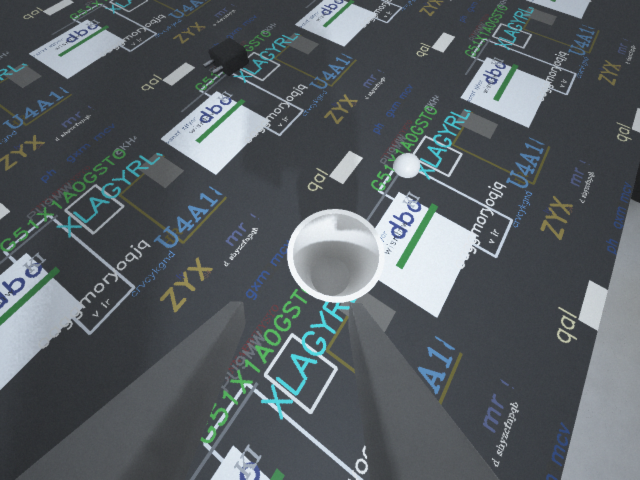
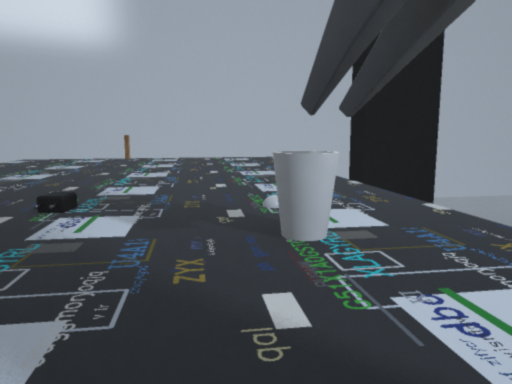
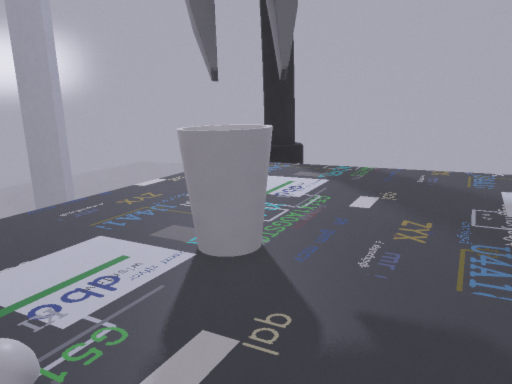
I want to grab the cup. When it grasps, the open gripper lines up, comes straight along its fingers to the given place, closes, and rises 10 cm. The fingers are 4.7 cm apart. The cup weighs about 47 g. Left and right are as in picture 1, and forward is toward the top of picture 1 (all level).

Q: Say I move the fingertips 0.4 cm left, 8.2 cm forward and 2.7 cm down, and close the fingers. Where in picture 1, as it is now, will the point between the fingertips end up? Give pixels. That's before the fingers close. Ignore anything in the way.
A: (298, 189)

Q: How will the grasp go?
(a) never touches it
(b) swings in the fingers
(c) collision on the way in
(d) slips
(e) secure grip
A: a

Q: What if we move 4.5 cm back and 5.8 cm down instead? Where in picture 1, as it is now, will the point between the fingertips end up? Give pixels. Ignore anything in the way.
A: (302, 393)

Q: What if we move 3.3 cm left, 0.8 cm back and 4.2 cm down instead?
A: (247, 330)

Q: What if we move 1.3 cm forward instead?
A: (297, 284)

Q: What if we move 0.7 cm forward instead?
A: (297, 296)

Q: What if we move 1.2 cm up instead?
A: (294, 311)

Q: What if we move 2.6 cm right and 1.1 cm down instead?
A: (351, 314)

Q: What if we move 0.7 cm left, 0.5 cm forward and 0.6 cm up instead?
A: (279, 299)

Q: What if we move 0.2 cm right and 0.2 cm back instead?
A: (301, 318)
